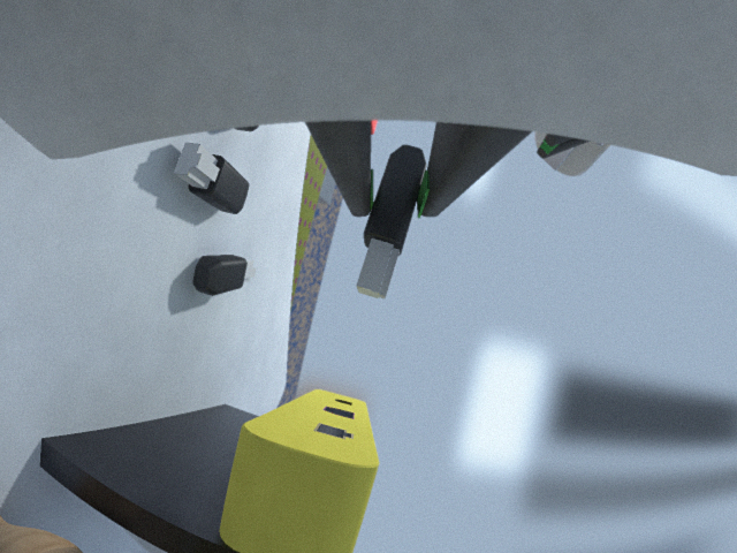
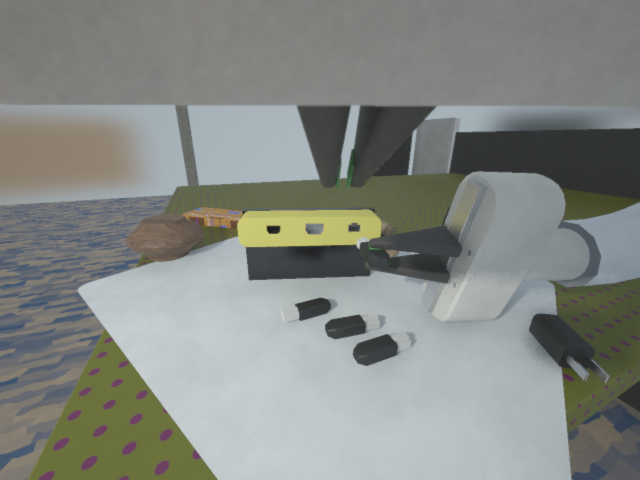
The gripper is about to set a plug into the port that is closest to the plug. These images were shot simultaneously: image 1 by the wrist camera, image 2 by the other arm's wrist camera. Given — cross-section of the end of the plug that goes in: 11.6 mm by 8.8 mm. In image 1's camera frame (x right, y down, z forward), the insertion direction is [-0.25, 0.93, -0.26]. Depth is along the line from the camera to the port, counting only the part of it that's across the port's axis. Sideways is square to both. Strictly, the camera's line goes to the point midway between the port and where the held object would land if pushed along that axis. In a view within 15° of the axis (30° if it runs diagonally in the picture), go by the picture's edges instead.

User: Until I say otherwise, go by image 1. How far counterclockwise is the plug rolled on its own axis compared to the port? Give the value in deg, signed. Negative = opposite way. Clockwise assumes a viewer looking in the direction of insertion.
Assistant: -2
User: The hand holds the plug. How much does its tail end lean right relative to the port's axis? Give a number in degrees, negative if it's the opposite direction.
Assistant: 2
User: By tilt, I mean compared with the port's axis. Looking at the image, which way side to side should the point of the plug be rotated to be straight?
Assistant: Right
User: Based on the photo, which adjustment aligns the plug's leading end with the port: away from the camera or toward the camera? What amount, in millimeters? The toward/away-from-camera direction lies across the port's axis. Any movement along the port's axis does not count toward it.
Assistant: 0.1 mm away
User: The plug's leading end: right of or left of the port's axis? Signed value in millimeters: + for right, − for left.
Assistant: -0.1
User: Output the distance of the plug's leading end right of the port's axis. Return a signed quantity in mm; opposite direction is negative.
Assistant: -0.1
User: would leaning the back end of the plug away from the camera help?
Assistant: yes
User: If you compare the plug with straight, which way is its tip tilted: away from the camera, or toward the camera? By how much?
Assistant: Away from the camera, 4 degrees
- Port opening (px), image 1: (331, 430)
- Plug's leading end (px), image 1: (367, 292)
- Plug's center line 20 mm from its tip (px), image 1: (387, 231)
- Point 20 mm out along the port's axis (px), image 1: (348, 364)
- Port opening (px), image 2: (354, 228)
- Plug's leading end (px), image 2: (362, 242)
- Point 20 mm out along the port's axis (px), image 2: (357, 234)
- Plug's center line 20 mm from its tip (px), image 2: (369, 250)
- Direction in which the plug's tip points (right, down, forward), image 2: [-0.17, -0.29, 0.94]
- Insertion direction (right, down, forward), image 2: [-0.09, -0.34, 0.94]
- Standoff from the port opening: 41.8 mm
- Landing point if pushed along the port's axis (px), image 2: (354, 228)
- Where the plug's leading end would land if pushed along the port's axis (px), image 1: (330, 430)
